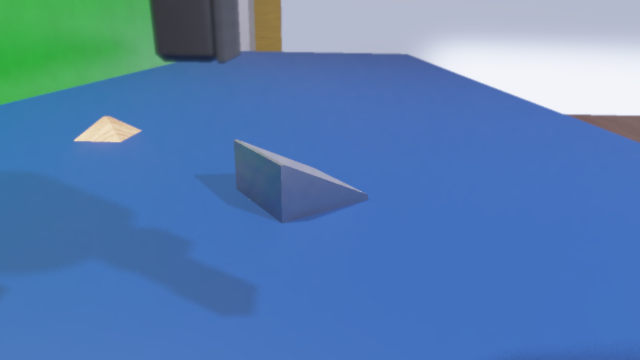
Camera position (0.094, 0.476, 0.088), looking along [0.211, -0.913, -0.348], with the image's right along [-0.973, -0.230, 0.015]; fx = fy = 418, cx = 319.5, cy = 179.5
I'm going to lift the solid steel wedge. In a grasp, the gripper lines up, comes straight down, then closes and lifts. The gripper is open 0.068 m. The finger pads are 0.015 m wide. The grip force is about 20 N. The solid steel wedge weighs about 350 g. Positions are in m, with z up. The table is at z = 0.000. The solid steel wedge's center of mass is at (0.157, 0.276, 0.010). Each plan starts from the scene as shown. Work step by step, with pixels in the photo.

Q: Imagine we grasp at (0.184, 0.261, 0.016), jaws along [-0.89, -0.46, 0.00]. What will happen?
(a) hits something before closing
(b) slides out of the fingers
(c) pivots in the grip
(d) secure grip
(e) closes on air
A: Open fingertips: (190, 160) and (309, 153)
Their height above the table: 0.016 m
Way in: clear.
The fingers overlap it by 0.011 m from their tips.
They meet a corner or a slope.
That's too steep for friction to hold.
Answer: b

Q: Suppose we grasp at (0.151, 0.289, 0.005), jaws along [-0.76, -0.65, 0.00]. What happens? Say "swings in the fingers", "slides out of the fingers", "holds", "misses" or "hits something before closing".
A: Open fingertips: (227, 210) and (350, 187)
Their height above the table: 0.005 m
Way in: a finger hits the solid steel wedge at (358, 191).
Answer: hits something before closing
